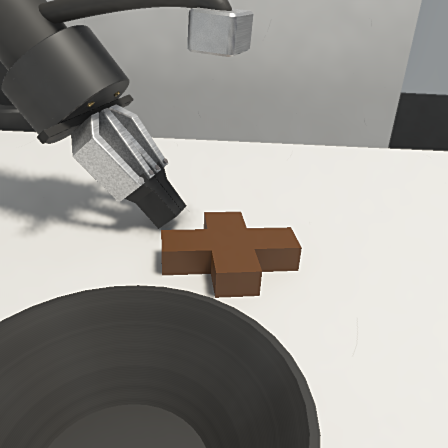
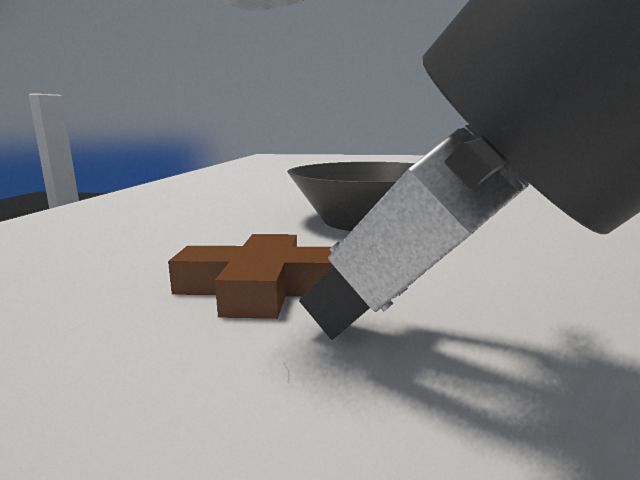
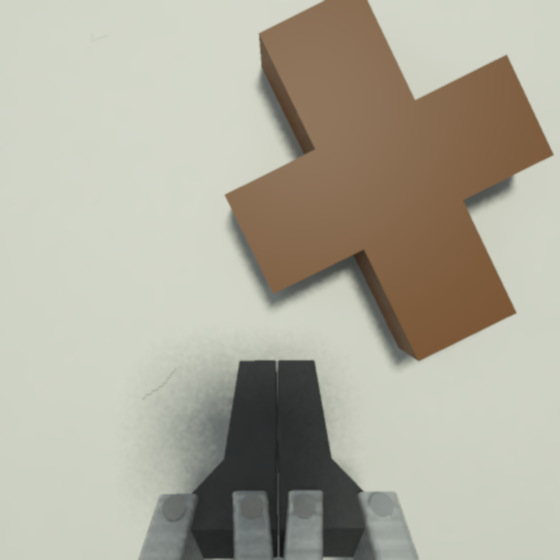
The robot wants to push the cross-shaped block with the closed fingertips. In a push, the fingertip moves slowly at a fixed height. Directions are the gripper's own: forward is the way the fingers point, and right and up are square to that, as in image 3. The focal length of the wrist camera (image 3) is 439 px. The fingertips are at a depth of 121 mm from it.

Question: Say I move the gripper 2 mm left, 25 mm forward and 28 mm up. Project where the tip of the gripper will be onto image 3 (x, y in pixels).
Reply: (269, 246)

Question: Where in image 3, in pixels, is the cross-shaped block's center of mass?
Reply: (380, 181)

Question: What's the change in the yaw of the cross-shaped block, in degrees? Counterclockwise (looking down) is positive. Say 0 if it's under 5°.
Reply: -16
